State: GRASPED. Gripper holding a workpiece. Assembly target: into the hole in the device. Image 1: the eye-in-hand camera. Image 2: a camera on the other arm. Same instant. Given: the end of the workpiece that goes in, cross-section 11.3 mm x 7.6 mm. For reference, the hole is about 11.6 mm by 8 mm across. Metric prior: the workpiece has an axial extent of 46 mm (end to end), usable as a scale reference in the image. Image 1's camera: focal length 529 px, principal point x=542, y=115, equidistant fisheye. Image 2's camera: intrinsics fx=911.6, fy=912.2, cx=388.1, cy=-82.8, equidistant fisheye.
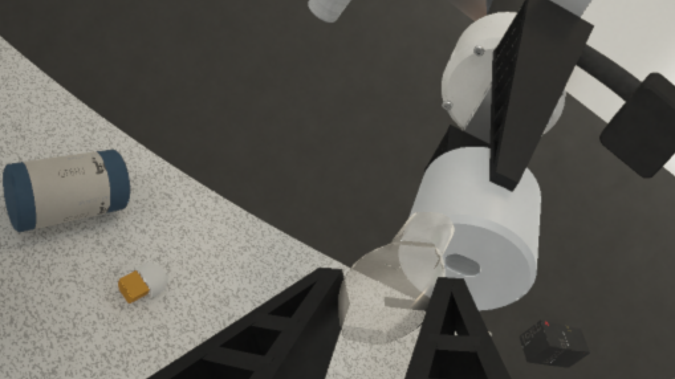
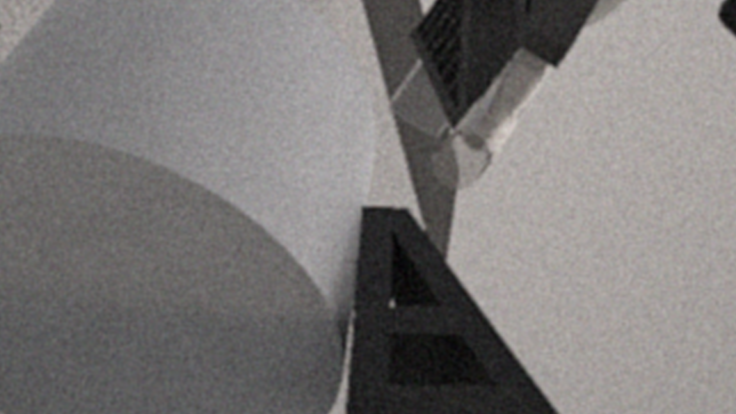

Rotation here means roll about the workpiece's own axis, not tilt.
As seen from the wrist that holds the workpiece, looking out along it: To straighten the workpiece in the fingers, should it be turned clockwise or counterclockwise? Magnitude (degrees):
Counterclockwise, 1°

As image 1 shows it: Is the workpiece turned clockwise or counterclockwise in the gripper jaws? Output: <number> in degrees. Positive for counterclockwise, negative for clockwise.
-1

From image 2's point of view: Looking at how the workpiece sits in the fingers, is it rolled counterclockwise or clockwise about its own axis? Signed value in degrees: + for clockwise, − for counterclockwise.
-1

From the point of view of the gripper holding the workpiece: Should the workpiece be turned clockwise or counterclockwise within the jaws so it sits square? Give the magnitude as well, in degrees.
Counterclockwise, 1°
